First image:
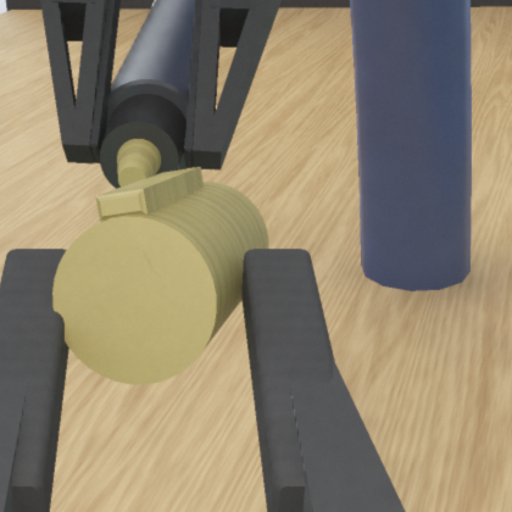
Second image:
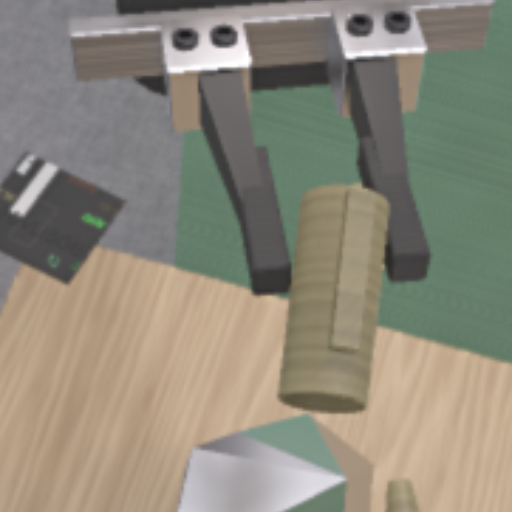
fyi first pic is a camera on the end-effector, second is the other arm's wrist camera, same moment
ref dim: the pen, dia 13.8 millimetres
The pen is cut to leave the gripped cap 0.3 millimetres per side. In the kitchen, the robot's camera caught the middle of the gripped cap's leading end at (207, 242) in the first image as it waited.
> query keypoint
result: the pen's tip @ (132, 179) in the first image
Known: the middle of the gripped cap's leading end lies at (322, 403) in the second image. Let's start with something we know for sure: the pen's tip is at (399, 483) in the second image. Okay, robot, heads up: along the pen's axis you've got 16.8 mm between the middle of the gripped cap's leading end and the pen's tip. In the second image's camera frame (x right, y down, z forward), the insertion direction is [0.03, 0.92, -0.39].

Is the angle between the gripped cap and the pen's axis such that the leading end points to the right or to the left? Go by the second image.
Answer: left
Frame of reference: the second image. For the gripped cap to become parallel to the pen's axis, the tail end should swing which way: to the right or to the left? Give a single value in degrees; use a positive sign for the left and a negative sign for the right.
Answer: +11
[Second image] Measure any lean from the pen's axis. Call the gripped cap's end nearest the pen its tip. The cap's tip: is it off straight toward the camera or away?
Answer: Away, by 14°.
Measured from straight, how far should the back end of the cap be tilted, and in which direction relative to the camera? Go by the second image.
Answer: 14°, away from the camera
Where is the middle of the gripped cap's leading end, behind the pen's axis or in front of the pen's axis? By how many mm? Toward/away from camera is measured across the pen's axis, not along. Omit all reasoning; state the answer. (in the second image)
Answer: behind, 0.2 mm
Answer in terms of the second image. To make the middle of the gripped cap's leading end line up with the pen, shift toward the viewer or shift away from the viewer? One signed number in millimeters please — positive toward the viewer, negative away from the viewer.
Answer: +0.2
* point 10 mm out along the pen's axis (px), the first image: (123, 205)
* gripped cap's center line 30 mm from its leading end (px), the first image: (153, 285)
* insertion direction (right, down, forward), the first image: [0.09, -0.32, 0.94]
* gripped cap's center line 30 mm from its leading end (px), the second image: (340, 245)
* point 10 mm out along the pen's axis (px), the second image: (394, 431)
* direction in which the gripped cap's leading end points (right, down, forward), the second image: [-0.12, 0.98, -0.14]
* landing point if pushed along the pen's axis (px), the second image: (328, 489)
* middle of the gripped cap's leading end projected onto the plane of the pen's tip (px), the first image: (213, 195)
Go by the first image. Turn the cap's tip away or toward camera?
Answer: toward
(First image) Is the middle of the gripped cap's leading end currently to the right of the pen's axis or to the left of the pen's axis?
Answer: right
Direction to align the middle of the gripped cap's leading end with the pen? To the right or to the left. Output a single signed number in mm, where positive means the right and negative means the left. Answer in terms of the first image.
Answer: -12.2
